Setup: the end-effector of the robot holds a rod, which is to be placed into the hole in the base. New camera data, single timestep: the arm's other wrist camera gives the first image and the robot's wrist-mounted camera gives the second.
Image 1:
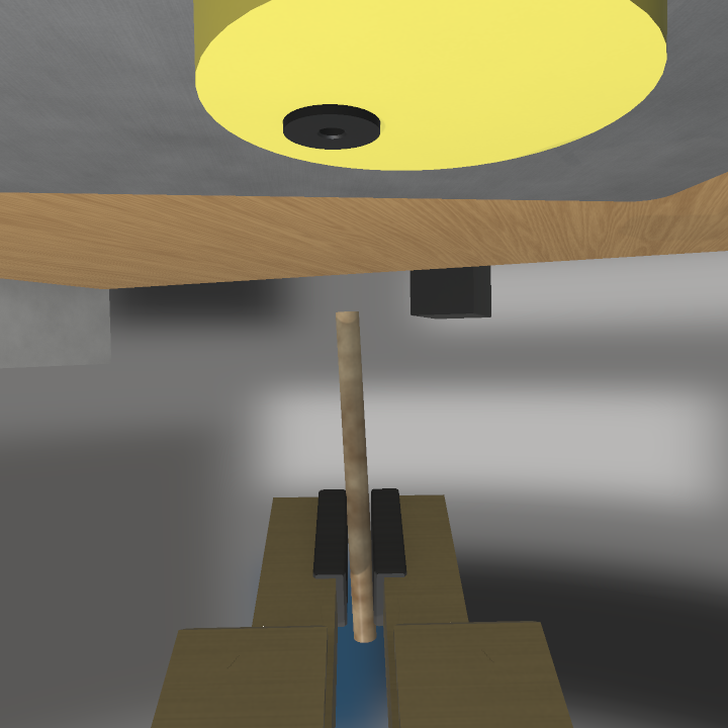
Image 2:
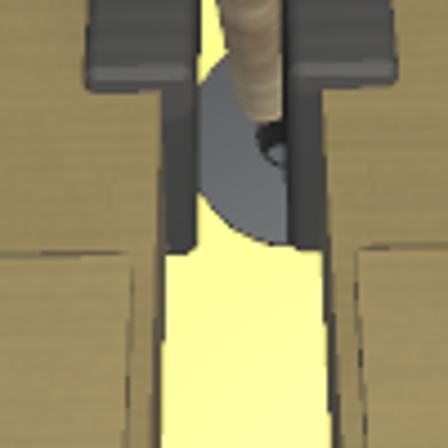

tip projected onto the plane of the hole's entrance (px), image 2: (261, 166)

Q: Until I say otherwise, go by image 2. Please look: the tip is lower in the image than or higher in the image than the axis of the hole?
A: lower
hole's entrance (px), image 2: (287, 135)
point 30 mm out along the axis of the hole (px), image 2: (294, 72)
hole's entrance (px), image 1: (332, 133)

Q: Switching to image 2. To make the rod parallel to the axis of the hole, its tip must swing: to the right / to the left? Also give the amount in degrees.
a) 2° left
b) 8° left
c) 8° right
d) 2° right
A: a
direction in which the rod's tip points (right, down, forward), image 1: [-0.05, -1.00, -0.06]
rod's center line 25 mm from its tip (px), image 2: (252, 15)
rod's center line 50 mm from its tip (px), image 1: (360, 550)
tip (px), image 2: (264, 91)
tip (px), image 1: (347, 311)
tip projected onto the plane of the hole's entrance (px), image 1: (344, 128)
